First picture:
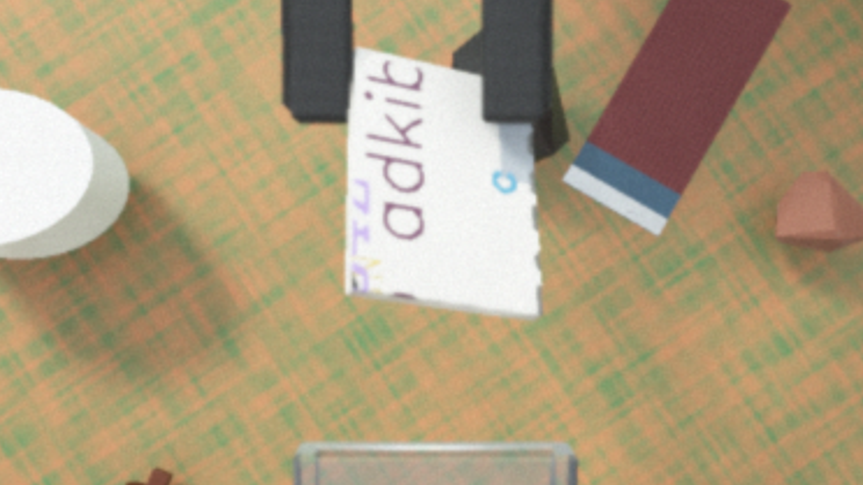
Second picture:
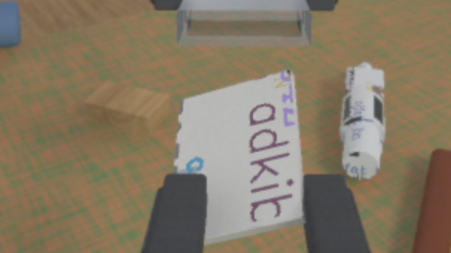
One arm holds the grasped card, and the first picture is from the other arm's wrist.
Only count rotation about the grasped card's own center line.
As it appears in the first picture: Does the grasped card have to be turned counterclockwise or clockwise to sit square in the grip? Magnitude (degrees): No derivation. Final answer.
22.4 degrees counterclockwise
